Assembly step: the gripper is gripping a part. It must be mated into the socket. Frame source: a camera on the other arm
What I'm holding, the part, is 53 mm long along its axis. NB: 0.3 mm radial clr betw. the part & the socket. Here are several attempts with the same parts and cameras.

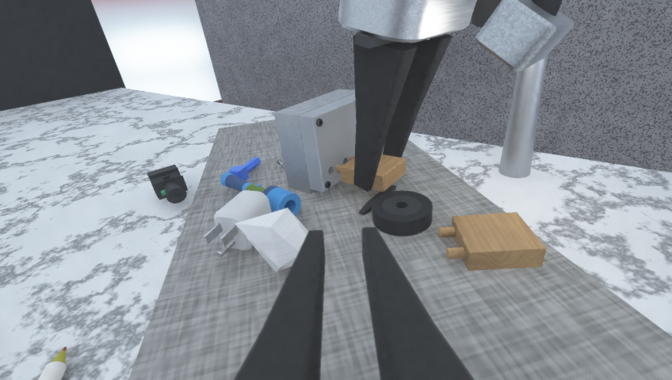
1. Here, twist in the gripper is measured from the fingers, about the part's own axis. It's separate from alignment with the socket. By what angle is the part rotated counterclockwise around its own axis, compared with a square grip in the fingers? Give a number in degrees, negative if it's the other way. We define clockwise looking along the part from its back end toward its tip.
0
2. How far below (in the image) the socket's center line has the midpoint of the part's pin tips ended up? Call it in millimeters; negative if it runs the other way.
-3
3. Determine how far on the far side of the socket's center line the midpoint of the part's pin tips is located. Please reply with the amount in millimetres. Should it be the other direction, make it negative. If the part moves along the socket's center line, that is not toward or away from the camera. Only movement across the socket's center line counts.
+6
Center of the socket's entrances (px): [338, 166]
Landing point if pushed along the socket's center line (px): [342, 163]

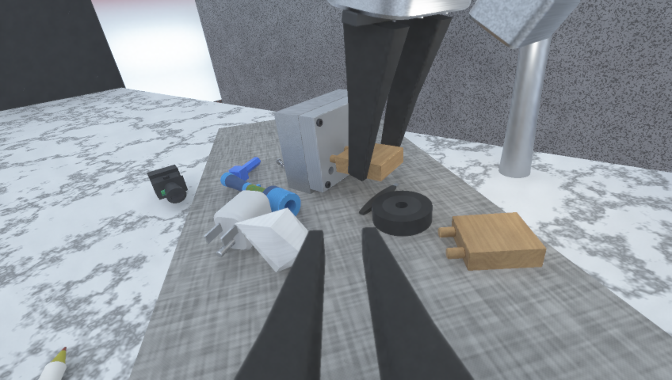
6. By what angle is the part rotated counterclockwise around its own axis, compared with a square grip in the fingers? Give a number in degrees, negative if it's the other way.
0
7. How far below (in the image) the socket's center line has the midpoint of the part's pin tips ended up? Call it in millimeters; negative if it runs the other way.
-11
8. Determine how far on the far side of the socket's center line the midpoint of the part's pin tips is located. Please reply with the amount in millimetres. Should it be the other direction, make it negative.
-5
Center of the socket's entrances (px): [338, 166]
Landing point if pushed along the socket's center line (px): [337, 153]

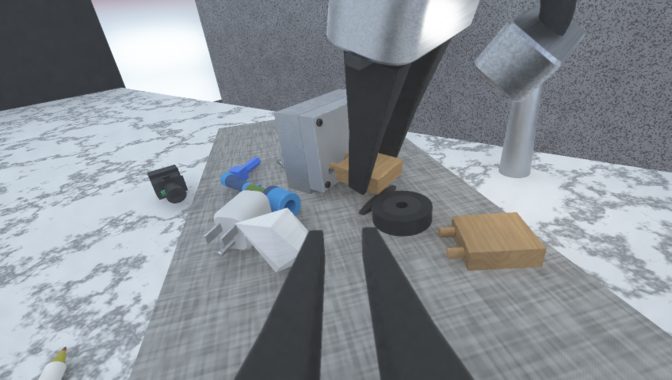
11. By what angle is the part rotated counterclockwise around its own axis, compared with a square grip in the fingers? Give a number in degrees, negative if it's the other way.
-4
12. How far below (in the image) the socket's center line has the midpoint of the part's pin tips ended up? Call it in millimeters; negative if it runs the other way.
-5
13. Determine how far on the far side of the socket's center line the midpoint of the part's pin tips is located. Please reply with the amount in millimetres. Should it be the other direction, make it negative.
-2
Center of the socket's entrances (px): [338, 166]
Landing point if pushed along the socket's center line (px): [338, 160]

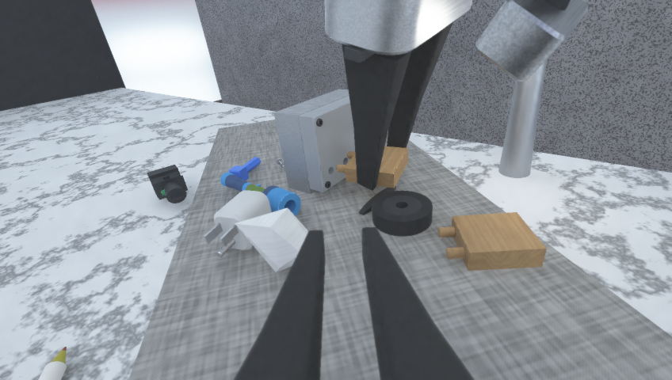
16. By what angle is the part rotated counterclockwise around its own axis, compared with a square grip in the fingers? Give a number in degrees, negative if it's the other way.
0
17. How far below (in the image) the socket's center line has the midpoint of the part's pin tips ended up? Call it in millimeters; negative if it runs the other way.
-5
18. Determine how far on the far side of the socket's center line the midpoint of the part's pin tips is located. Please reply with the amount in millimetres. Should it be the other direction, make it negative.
-3
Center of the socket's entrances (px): [338, 166]
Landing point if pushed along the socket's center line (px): [337, 160]

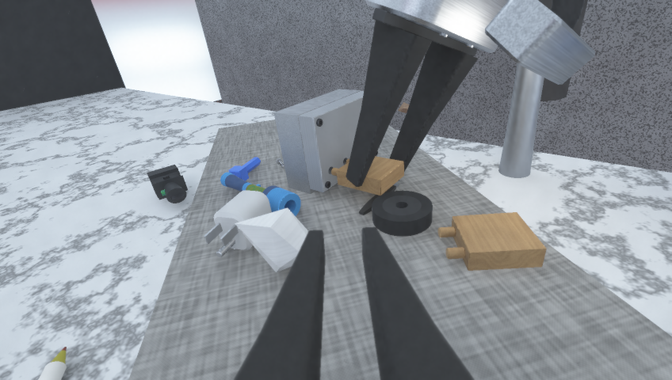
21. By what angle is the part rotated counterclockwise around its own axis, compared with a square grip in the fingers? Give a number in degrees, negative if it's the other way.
+17
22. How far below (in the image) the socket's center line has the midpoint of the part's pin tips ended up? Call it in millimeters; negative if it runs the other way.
0
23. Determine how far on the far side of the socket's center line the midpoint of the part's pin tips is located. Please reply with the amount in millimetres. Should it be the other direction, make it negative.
0
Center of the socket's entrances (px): [338, 166]
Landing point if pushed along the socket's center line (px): [338, 166]

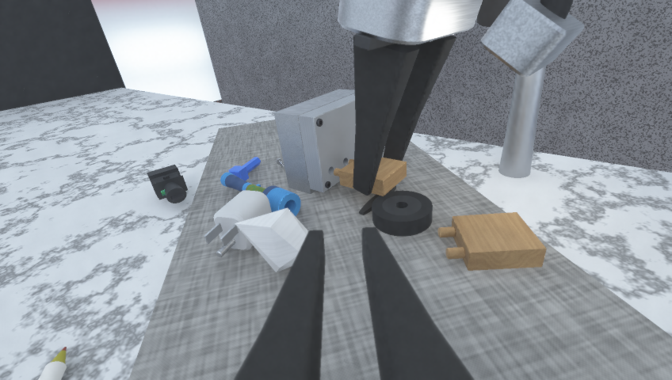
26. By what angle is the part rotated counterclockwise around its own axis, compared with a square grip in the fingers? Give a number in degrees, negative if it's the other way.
0
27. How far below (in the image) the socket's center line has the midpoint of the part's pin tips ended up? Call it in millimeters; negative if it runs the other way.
0
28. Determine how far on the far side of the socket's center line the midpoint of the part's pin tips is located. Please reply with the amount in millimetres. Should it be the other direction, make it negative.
0
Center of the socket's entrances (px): [338, 166]
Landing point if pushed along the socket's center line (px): [338, 166]

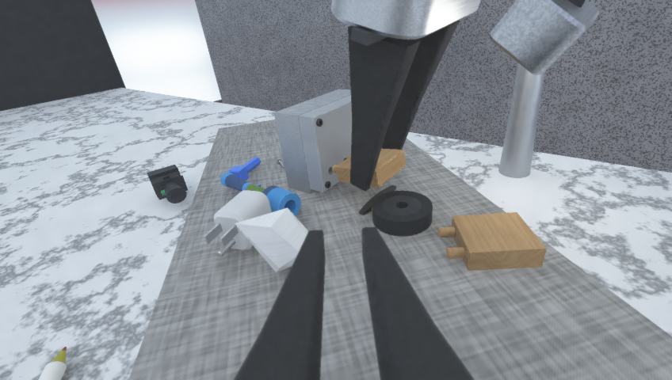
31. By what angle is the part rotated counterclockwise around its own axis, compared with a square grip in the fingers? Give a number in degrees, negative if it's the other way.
-1
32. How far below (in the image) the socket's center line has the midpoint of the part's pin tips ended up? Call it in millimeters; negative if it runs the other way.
-3
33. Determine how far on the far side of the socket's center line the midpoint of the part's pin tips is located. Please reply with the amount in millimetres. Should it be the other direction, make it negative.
-4
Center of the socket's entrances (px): [338, 166]
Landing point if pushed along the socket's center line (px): [336, 161]
